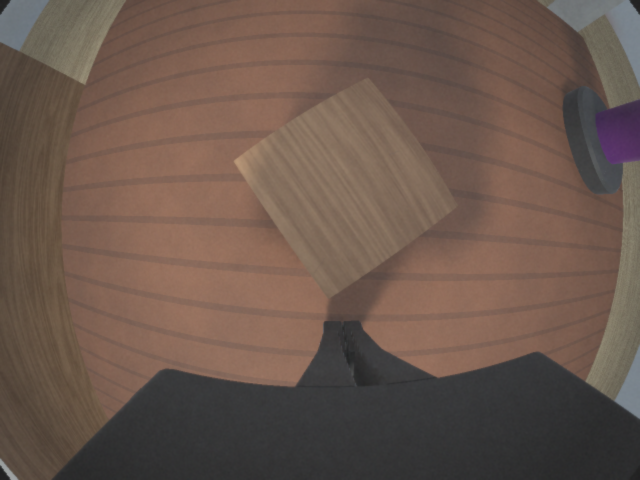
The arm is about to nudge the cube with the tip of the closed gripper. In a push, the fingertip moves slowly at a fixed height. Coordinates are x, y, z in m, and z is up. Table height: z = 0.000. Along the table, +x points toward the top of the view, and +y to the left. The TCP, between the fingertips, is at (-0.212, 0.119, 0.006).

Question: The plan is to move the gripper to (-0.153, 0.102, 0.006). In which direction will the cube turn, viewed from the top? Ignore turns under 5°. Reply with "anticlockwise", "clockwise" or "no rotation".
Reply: anticlockwise
